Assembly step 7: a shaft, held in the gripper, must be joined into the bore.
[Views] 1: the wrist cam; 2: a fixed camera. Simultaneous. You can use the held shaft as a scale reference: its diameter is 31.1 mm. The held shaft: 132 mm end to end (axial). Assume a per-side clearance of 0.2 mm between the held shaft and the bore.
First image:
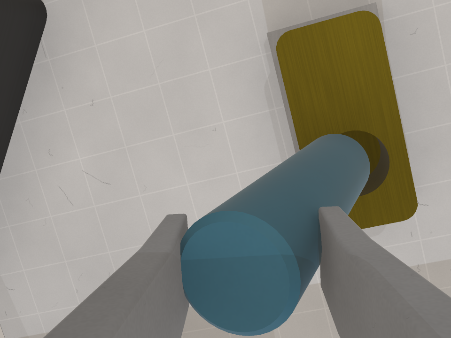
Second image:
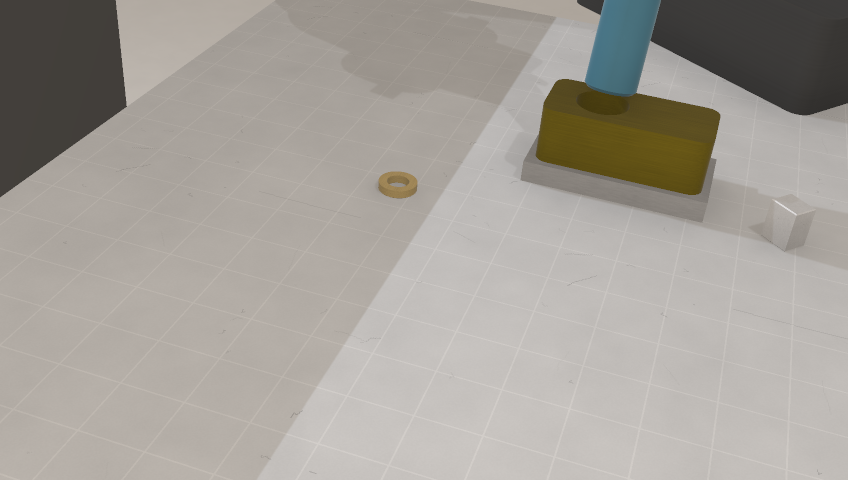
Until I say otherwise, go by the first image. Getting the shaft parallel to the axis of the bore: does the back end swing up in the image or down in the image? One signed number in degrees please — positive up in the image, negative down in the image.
1
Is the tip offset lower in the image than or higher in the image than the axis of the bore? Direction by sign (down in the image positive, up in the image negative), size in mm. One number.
0.6
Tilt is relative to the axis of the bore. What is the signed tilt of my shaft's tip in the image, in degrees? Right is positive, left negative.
13°
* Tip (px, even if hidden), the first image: (335, 166)
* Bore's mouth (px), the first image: (354, 163)
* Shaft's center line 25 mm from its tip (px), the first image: (325, 178)
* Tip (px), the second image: (609, 89)
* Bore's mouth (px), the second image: (602, 102)
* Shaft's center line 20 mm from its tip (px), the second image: (618, 56)
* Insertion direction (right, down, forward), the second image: [-0.07, 0.83, 0.56]
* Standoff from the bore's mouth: 5.2 mm
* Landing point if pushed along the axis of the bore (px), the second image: (608, 97)
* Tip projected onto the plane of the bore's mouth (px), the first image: (335, 164)
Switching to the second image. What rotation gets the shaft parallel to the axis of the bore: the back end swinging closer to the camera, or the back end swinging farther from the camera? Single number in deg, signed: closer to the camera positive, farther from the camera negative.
12
